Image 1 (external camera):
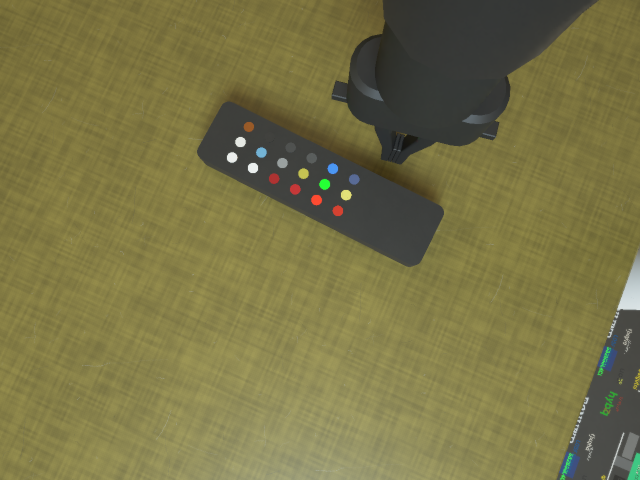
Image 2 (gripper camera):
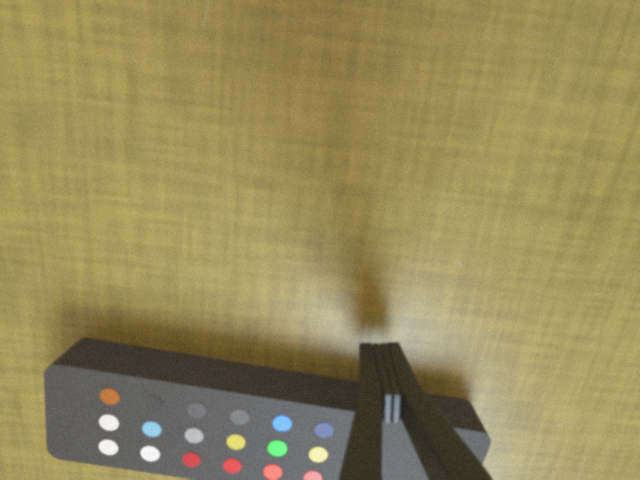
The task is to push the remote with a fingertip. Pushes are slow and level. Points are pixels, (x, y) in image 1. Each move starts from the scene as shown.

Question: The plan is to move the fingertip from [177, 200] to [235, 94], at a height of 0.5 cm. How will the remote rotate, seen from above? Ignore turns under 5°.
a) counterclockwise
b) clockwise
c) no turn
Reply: b

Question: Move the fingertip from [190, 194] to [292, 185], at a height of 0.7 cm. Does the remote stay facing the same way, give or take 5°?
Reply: No.

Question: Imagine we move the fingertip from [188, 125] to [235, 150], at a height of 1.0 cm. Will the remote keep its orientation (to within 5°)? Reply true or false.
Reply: true
